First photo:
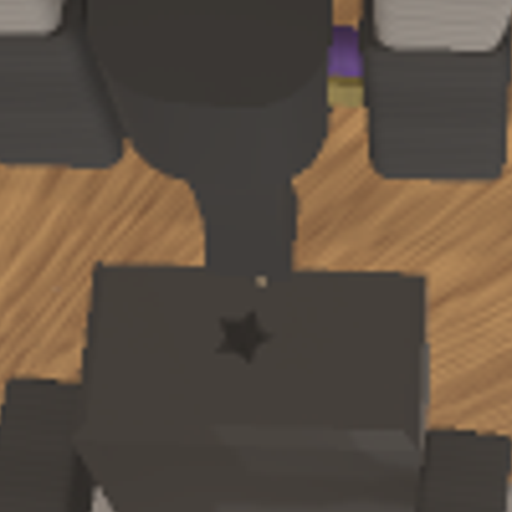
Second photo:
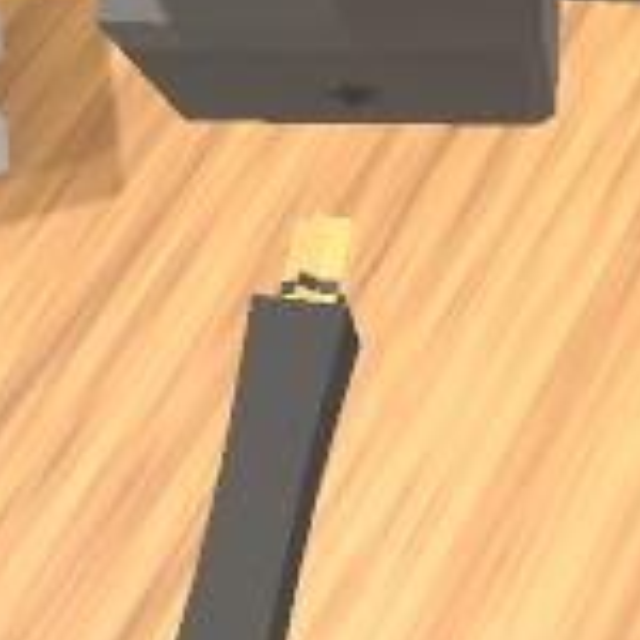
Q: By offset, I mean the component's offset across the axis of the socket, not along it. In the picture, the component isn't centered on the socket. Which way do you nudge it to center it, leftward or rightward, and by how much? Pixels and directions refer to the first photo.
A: Leftward, 3 mm
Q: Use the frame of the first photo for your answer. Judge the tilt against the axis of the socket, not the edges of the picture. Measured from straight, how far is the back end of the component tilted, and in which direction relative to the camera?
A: 14°, toward the camera
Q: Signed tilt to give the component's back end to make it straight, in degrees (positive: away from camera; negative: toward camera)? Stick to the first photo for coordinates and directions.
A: +14°
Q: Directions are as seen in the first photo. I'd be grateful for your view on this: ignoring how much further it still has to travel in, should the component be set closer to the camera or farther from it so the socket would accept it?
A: closer
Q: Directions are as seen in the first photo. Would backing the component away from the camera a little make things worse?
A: Yes
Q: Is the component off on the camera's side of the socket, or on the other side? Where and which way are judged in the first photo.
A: the other side
